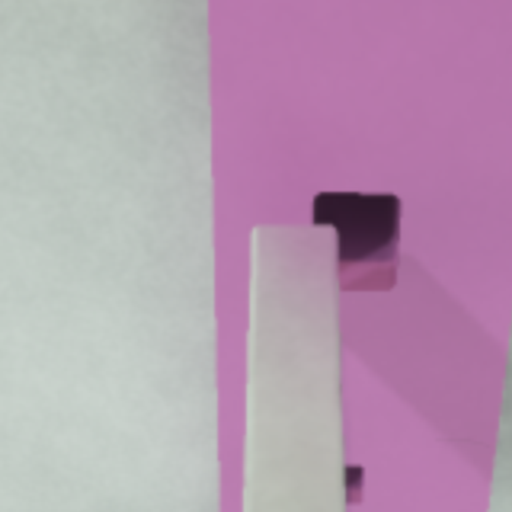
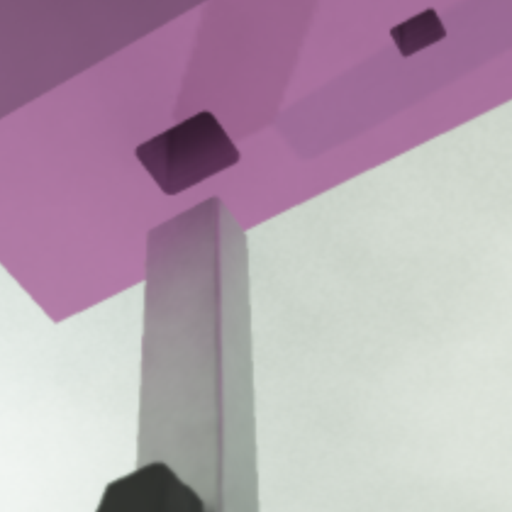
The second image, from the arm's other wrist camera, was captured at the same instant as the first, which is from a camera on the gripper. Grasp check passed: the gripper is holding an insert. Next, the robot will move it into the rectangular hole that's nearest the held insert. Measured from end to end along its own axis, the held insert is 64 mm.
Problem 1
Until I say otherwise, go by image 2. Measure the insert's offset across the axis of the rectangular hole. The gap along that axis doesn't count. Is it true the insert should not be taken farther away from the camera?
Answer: Yes

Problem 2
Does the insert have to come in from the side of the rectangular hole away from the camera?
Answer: Yes

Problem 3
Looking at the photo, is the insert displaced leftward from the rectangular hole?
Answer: No

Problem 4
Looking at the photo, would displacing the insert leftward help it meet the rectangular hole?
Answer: Yes

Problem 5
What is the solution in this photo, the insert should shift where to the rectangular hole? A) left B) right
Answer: A

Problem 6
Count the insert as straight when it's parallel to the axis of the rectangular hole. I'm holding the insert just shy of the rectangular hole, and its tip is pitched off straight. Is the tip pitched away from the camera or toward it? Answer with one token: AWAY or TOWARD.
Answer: AWAY

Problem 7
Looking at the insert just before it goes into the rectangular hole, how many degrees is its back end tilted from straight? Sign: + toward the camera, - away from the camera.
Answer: +2°
